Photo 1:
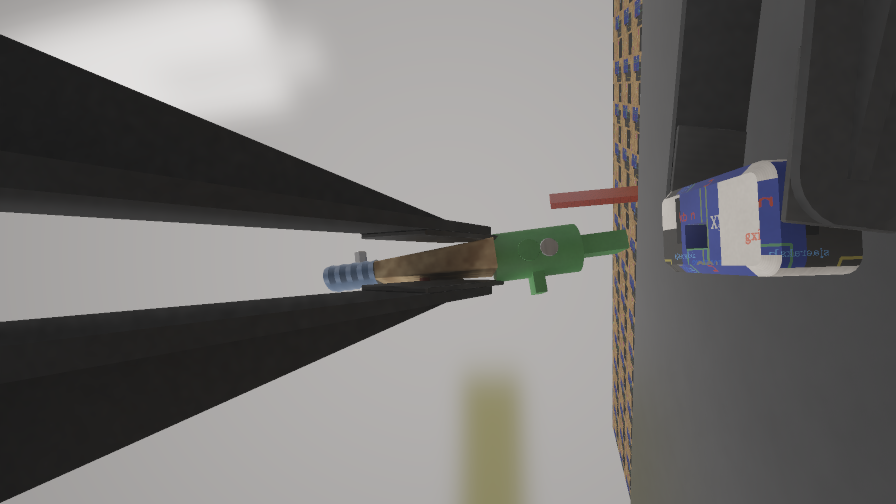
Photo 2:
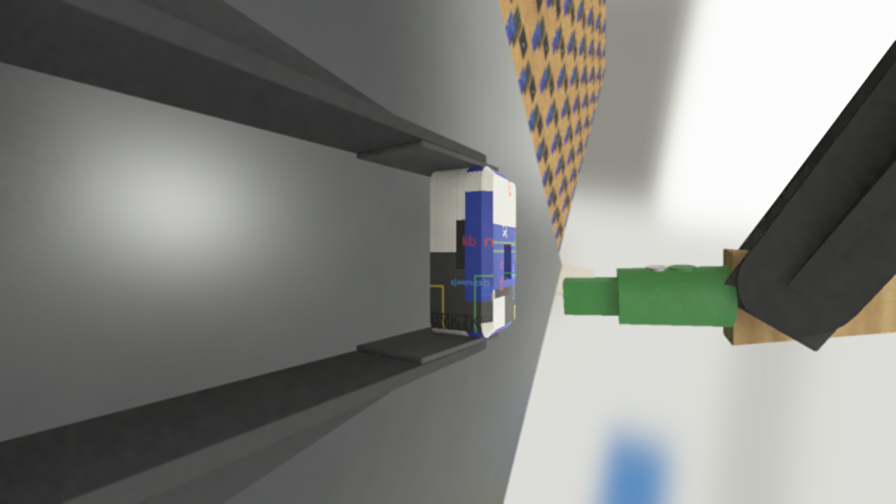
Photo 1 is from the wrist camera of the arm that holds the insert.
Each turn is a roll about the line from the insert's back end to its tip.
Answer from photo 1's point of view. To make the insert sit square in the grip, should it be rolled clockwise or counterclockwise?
Clockwise
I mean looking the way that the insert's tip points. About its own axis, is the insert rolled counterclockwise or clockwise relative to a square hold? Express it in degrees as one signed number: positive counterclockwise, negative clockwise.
9
